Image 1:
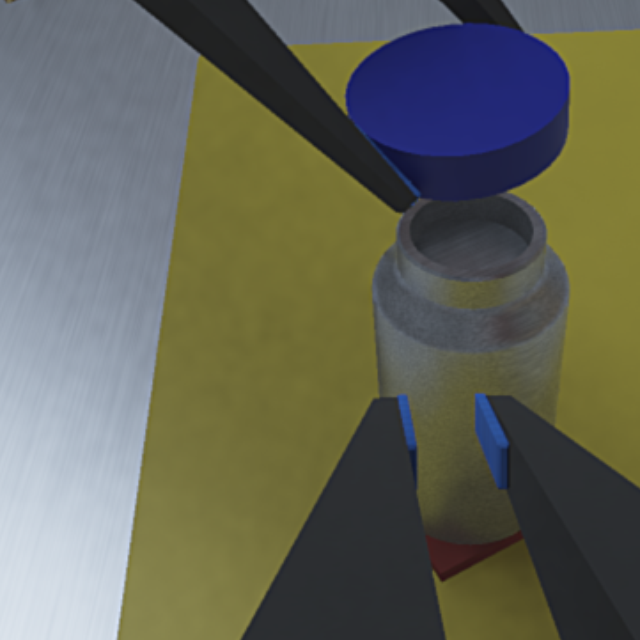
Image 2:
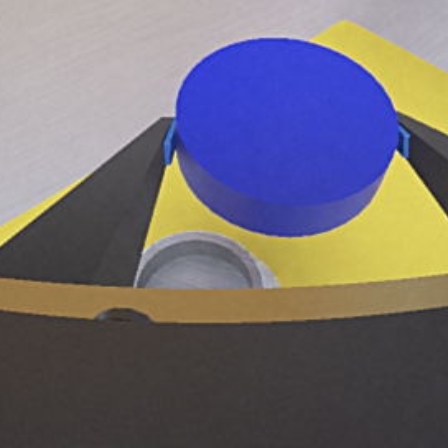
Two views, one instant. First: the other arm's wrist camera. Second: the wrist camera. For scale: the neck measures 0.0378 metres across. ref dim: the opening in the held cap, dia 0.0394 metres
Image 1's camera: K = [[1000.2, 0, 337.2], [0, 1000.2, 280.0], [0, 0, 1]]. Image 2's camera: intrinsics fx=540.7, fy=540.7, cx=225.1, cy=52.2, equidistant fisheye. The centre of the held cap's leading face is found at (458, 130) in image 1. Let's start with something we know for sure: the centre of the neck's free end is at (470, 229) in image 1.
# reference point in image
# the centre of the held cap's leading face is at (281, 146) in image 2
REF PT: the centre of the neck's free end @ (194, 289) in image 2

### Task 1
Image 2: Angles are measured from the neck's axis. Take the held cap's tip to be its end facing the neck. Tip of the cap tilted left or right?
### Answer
Left

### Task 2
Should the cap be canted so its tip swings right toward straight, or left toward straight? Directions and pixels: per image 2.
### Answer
Right

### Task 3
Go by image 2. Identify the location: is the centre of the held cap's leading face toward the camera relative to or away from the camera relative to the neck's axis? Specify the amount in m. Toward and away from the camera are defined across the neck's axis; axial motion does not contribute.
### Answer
0.0111 m away

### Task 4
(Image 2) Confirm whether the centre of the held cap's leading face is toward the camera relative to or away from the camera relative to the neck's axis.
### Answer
away

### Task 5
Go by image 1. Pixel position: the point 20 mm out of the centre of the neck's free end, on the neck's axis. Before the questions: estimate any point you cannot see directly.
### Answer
(472, 164)

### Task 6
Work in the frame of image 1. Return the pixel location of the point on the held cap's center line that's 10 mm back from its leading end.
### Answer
(456, 89)

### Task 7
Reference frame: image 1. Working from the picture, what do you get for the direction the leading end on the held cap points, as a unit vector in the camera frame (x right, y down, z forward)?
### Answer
[0.13, 0.69, 0.71]

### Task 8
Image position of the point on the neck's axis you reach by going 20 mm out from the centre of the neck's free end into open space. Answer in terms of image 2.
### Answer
(187, 255)

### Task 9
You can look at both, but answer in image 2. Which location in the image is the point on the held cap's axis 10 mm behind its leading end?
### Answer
(288, 113)

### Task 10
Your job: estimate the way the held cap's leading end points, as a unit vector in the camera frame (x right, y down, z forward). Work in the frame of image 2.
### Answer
[-0.06, 0.75, 0.66]

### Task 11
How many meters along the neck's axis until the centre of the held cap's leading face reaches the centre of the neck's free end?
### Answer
0.0458 m

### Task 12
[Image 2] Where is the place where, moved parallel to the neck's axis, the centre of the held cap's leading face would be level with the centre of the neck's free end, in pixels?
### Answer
(272, 250)

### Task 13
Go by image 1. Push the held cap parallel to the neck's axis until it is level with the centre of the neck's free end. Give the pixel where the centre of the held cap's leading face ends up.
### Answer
(456, 293)

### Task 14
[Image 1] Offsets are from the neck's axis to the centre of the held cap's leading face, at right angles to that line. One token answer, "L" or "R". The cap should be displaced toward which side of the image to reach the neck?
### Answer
R

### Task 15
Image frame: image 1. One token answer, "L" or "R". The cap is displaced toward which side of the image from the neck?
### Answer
L
